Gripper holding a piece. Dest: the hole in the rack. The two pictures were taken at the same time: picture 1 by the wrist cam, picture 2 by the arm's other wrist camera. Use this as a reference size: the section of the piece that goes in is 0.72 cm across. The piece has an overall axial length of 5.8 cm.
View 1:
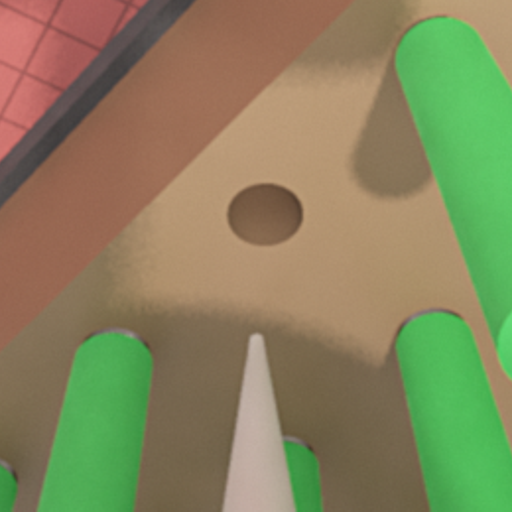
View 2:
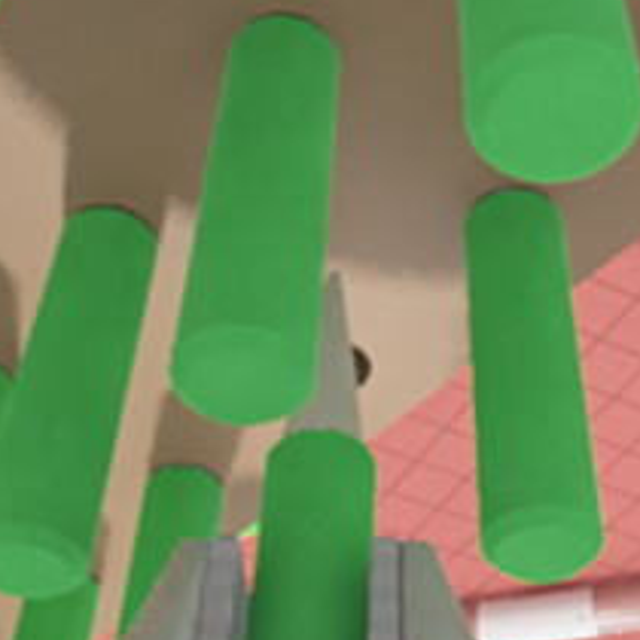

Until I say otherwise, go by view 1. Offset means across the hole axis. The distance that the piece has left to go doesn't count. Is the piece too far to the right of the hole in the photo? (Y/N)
N
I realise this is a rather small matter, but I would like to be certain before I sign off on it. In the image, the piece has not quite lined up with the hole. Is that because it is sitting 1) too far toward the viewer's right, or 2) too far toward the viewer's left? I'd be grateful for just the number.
2
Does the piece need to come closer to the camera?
Yes.
